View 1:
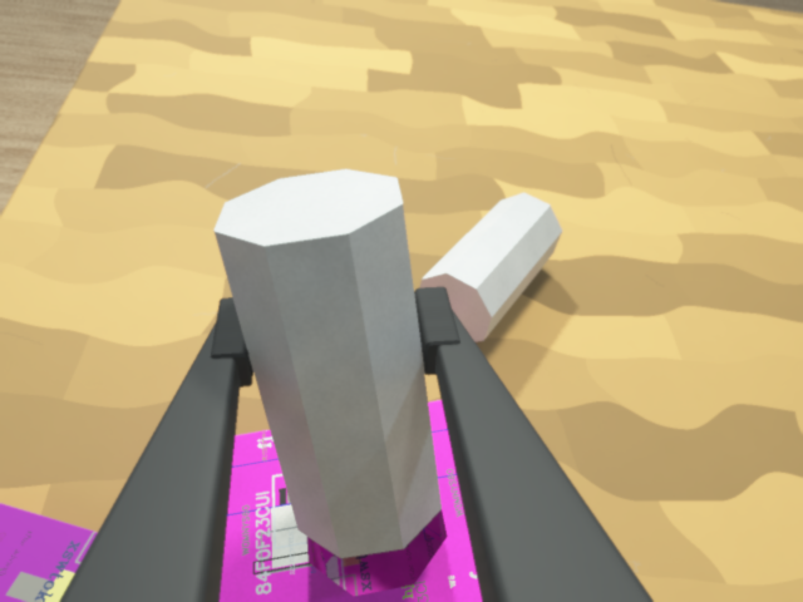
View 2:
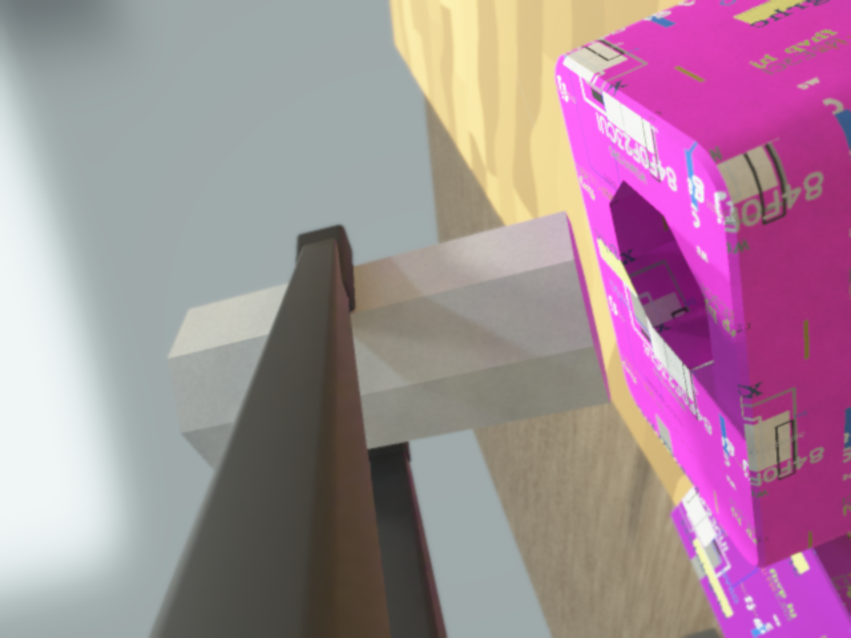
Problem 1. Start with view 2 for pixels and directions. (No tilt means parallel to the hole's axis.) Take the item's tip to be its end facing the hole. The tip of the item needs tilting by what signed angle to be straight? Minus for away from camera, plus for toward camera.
-13.3°
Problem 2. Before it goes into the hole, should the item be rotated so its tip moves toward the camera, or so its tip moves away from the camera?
It should be rotated so its tip moves away from the camera.
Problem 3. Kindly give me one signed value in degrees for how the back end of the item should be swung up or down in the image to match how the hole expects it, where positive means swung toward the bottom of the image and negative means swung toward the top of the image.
+10.7°
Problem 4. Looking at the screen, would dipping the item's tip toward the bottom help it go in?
No
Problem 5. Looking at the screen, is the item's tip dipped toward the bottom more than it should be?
Yes
